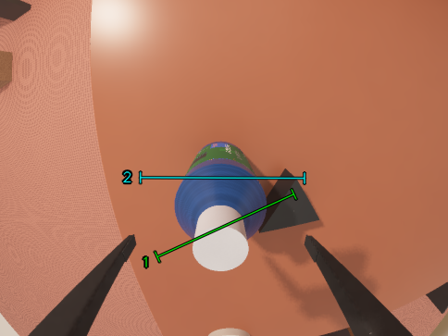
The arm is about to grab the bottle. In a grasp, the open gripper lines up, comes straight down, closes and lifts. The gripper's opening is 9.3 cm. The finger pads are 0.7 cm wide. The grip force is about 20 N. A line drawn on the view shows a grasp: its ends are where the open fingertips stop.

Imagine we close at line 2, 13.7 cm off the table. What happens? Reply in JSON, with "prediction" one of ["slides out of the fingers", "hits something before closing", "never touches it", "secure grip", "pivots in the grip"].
{"prediction": "never touches it"}
